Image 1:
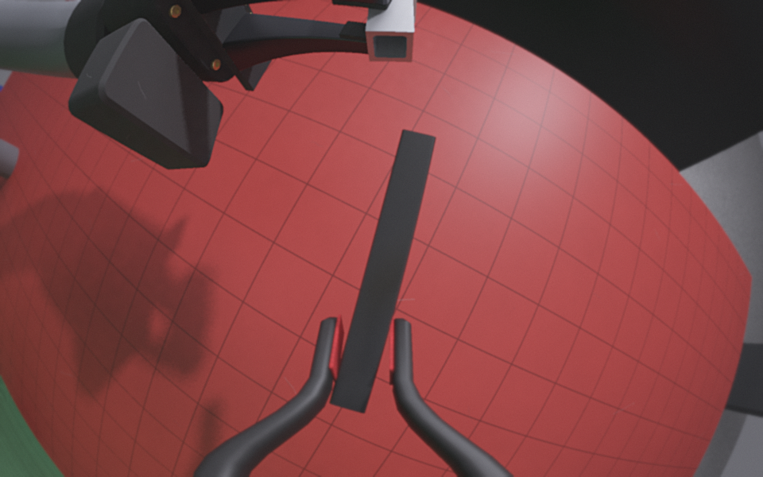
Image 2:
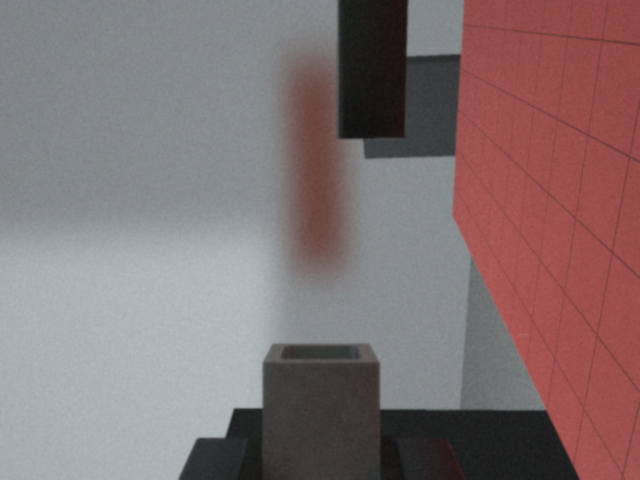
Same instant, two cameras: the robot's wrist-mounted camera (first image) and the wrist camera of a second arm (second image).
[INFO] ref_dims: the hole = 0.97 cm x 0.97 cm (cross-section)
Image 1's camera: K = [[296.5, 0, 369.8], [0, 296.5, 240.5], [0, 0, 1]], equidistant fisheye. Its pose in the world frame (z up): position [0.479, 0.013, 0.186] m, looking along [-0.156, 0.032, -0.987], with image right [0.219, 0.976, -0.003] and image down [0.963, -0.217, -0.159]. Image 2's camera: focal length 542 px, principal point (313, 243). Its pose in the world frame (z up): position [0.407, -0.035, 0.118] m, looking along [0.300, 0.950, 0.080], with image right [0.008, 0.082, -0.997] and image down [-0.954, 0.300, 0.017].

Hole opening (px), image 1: (390, 47)
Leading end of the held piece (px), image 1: (418, 140)
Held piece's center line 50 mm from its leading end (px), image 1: (369, 328)
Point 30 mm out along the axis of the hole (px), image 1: (386, 131)
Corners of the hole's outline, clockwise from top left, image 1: (372, 35), (407, 36), (406, 58), (374, 57)
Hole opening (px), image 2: (320, 352)
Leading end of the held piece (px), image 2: (368, 139)
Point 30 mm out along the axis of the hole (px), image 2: (320, 113)
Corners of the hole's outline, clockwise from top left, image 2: (284, 345), (357, 345), (362, 359), (279, 359)
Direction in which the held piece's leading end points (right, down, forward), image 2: [0.00, 0.98, 0.18]
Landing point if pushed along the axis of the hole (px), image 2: (369, 341)
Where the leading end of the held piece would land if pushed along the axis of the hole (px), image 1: (417, 63)
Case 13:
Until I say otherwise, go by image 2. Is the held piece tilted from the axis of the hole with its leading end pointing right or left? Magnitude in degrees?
Left, 1°
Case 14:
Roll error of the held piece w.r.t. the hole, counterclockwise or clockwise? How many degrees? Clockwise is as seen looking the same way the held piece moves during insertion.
0°
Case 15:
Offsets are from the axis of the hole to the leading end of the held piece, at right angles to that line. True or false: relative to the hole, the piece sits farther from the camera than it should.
True
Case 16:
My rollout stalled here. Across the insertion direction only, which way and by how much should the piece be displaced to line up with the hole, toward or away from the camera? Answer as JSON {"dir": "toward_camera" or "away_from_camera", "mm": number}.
{"dir": "toward_camera", "mm": 9}
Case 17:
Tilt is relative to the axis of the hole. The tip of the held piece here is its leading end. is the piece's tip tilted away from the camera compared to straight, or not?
yes
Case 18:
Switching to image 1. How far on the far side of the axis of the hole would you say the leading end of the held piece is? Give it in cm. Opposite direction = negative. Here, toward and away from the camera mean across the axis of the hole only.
0.7
